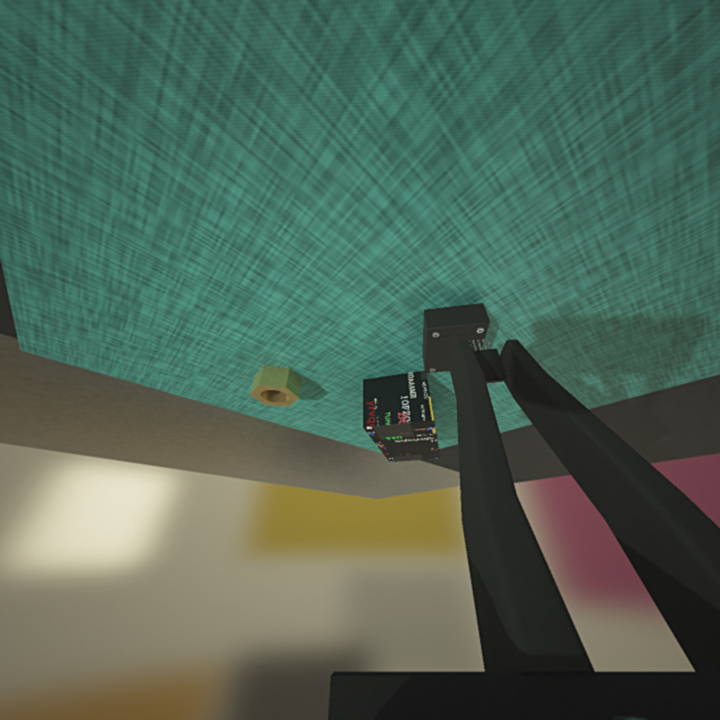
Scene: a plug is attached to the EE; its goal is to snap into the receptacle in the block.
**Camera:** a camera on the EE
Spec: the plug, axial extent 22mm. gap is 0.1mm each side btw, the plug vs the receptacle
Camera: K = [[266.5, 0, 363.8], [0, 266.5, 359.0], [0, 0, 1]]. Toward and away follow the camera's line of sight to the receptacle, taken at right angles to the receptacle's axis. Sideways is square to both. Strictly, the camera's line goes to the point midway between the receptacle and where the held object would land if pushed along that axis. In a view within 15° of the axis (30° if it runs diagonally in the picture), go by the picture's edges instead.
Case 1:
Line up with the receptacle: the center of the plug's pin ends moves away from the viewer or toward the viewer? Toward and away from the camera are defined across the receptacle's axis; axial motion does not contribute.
Away
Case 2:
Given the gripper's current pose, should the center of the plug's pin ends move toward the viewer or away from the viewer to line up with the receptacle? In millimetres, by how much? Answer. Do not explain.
Away, 31 mm
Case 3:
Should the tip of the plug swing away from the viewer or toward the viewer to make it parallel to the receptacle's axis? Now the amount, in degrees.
Away, 13°
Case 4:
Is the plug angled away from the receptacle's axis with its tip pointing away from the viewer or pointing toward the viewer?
Toward
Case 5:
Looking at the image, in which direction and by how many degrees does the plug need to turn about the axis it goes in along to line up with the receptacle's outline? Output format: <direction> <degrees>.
counterclockwise 9
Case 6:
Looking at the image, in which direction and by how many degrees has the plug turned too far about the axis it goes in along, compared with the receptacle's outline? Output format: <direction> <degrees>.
clockwise 9
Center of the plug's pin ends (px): (475, 340)
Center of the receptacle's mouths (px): (455, 335)
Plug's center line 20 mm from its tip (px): (487, 377)
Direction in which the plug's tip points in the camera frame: [-0.11, -0.91, 0.40]
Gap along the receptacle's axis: 31 mm
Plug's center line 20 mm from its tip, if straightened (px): (486, 374)
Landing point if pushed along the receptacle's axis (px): (462, 298)
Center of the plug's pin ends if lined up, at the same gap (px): (466, 374)
